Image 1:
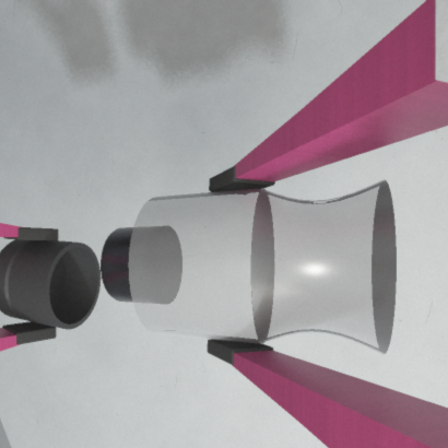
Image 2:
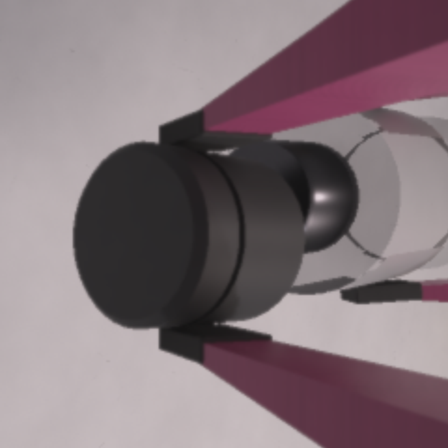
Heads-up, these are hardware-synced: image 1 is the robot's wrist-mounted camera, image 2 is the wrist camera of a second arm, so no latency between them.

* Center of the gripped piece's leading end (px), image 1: (120, 264)
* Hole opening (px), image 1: (76, 285)
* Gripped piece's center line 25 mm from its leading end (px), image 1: (176, 265)
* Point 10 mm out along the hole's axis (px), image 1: (95, 288)
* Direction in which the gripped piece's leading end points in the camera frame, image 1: [-0.90, 0.00, 0.44]
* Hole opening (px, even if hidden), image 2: (228, 239)
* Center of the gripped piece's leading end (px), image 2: (256, 199)
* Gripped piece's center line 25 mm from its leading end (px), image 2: (309, 197)
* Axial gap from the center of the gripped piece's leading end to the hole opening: 18 mm
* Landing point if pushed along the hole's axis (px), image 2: (210, 194)
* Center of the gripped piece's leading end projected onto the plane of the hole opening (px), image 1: (84, 260)
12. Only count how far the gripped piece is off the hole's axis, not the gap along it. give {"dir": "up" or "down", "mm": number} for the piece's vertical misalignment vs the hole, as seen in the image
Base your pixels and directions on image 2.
{"dir": "up", "mm": 10}
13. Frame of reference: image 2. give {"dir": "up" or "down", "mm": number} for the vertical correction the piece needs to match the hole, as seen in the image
{"dir": "down", "mm": 10}
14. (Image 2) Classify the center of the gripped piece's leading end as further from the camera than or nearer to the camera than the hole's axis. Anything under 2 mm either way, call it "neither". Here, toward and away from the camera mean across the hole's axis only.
Further
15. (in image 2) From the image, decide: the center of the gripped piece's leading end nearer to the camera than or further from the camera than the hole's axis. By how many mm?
6 mm further
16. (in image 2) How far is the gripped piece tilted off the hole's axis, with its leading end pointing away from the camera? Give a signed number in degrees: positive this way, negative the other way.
-1
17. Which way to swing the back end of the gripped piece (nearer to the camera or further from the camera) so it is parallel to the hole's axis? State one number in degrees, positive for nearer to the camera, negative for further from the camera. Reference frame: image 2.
1
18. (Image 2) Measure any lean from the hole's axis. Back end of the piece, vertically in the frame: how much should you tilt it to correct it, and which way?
5°, down
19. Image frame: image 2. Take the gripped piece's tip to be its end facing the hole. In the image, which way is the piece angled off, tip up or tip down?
Tip down
